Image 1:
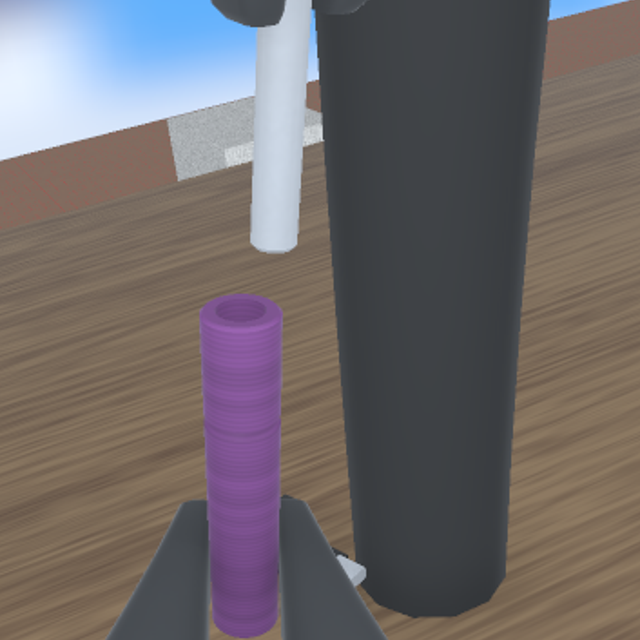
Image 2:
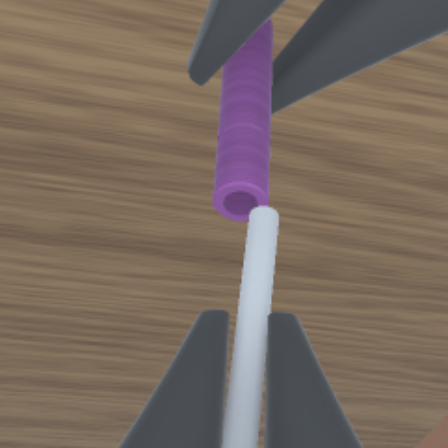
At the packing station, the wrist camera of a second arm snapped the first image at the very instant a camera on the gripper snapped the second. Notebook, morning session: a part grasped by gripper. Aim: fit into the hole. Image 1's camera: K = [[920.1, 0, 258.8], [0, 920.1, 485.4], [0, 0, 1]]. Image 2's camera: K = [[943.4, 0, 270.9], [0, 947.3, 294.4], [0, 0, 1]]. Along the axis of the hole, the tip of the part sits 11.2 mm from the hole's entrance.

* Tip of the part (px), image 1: [273, 246]
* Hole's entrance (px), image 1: [240, 310]
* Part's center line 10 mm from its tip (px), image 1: [278, 135]
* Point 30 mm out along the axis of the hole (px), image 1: [236, 4]
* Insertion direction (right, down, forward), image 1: [0.00, 0.81, 0.59]
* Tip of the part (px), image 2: [264, 214]
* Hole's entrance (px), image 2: [240, 203]
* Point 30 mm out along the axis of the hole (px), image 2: [232, 357]
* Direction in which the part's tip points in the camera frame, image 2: [0.08, -0.79, 0.61]
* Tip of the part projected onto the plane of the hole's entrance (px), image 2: [266, 160]
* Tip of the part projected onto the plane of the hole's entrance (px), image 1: [272, 353]
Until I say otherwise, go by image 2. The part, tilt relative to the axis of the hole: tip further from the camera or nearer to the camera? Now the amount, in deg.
1° nearer
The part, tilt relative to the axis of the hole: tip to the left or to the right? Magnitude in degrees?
3° right
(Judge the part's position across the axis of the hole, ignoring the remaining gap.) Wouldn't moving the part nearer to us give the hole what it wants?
No
